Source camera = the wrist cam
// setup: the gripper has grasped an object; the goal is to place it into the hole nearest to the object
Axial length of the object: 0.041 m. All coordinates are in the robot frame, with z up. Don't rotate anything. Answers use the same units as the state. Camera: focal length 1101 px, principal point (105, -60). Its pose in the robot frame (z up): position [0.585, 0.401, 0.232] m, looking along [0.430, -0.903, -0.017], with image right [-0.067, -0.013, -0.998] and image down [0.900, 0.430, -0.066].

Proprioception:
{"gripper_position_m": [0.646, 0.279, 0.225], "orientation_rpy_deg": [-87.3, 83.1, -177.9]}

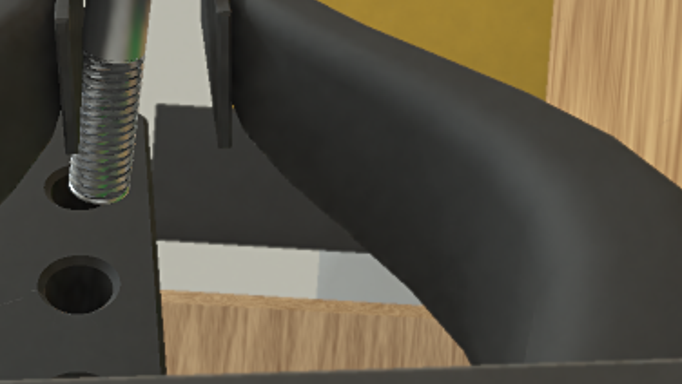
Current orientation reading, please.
[-87.3, 83.1, -177.9]
